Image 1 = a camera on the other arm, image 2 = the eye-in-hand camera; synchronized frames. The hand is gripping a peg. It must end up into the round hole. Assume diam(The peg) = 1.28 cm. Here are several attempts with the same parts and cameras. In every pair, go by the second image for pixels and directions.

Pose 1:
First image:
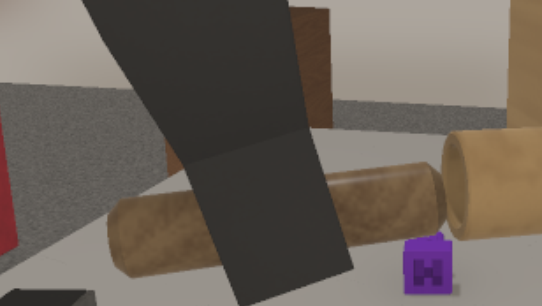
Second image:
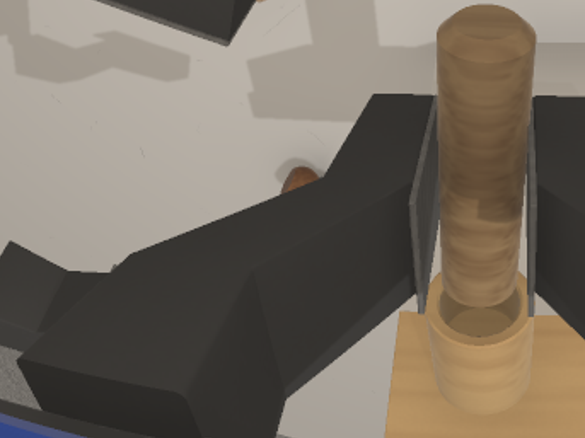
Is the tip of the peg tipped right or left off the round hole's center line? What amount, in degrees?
Left, 2°

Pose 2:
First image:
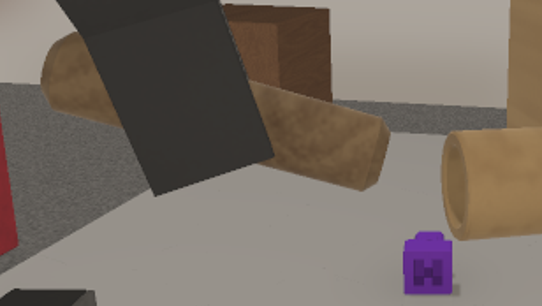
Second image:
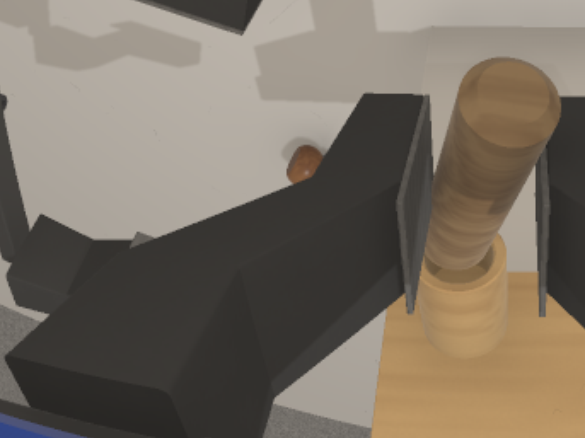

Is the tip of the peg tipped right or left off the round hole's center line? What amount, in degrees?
Left, 10°

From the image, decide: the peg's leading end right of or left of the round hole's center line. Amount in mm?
Left, 0.8 mm

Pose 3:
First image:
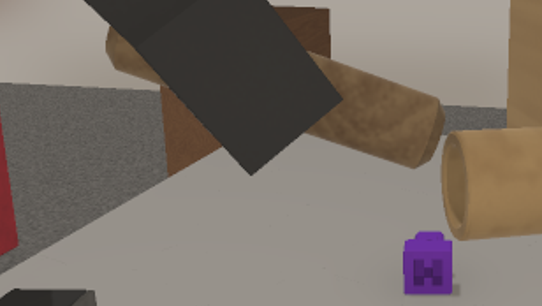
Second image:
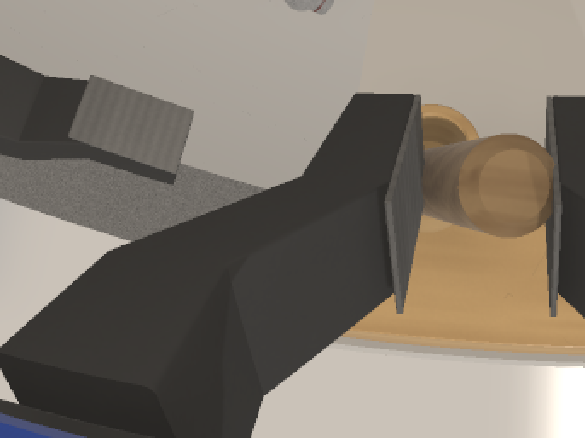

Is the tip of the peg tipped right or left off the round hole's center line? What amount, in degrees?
Left, 10°

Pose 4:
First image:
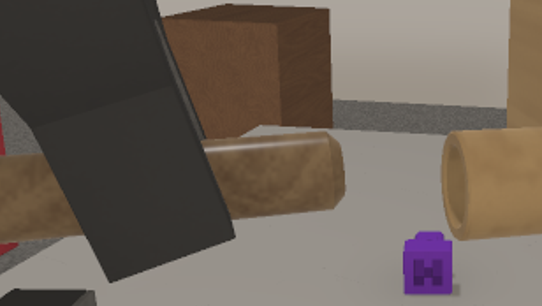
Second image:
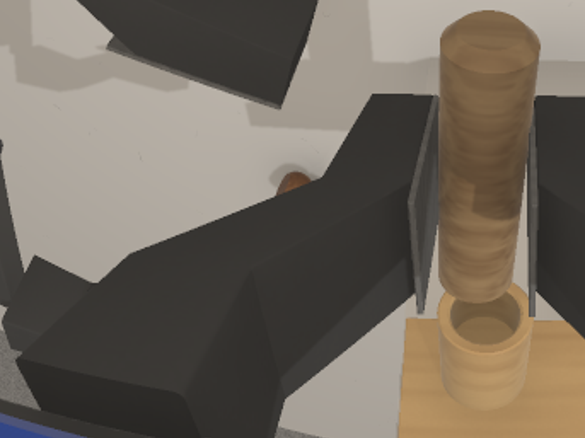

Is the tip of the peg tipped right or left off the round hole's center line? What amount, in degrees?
Left, 1°

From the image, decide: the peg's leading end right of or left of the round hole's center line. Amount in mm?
Left, 2.1 mm
